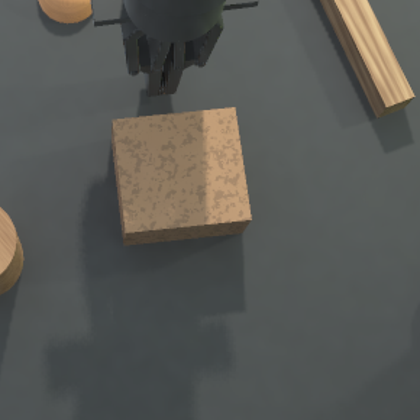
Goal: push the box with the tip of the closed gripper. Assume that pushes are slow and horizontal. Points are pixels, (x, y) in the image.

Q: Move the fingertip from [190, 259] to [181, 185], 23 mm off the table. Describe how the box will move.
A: It slides along with almost no turn.
